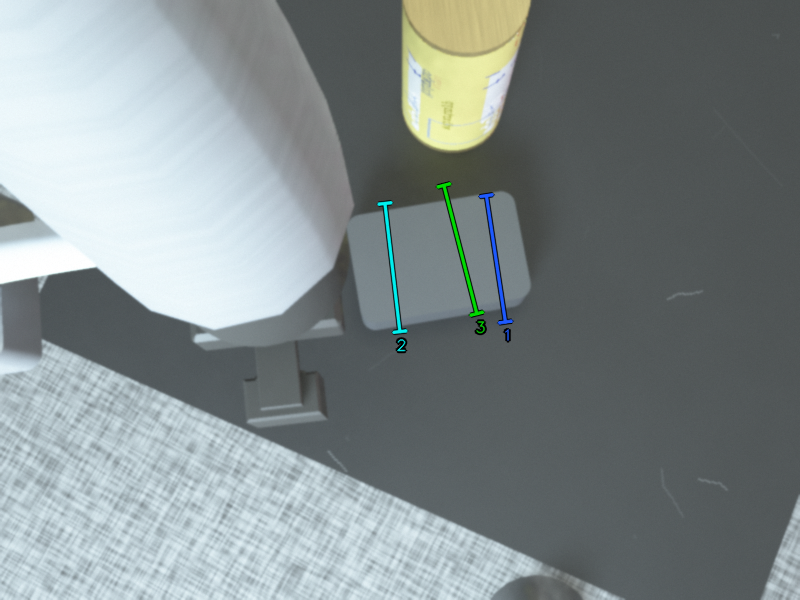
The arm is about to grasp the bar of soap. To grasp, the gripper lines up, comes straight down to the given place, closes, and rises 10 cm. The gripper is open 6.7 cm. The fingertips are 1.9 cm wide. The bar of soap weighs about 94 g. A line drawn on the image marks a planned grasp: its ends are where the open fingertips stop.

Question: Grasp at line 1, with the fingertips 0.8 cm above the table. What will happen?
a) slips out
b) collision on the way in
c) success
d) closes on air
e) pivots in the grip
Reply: c
